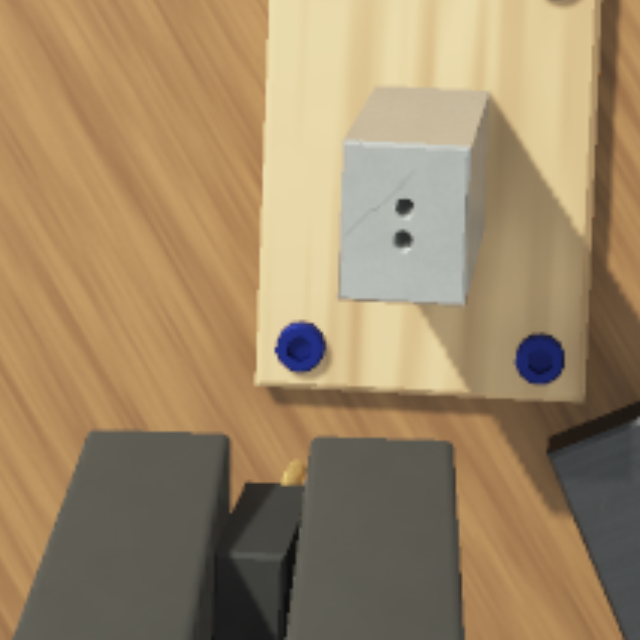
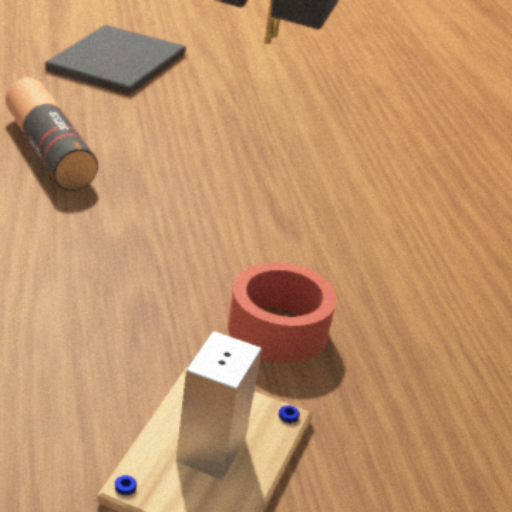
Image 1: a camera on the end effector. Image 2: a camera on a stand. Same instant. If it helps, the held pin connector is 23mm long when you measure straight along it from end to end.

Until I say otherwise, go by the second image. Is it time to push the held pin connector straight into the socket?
Yes. It's lined up and straight, so push it straight in.
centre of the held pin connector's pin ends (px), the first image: x=296, y=493
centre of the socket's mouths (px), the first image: x=403, y=224
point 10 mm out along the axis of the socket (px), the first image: x=394, y=247
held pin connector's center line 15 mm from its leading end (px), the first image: x=264, y=572
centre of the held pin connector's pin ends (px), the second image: x=270, y=39
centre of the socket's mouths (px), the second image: x=224, y=358
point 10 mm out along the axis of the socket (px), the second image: x=229, y=328
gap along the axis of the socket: 82.9 mm
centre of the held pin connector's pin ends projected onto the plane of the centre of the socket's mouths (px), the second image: x=223, y=358
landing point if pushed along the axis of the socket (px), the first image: x=402, y=226
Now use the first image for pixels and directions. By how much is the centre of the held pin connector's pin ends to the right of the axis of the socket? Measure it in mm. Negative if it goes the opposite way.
-0.1
